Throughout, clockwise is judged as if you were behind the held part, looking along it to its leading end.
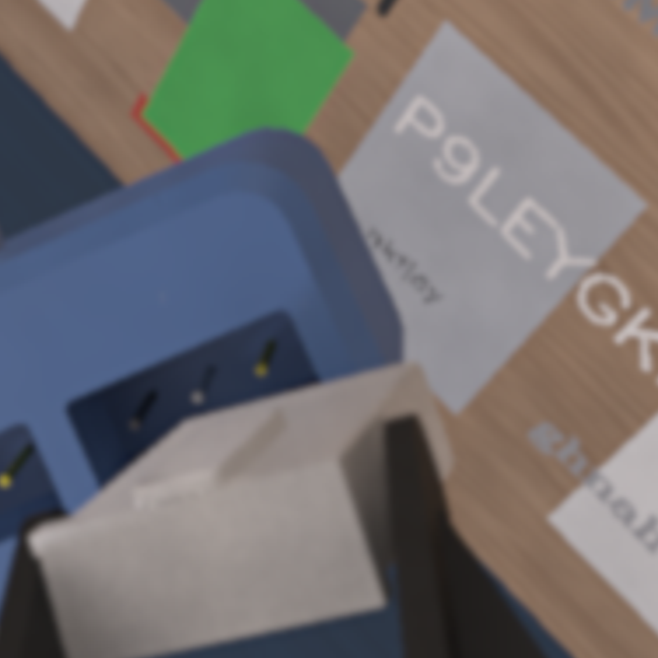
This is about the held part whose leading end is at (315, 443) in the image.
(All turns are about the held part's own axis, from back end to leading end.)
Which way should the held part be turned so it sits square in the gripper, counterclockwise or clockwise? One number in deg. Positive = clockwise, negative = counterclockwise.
2.1
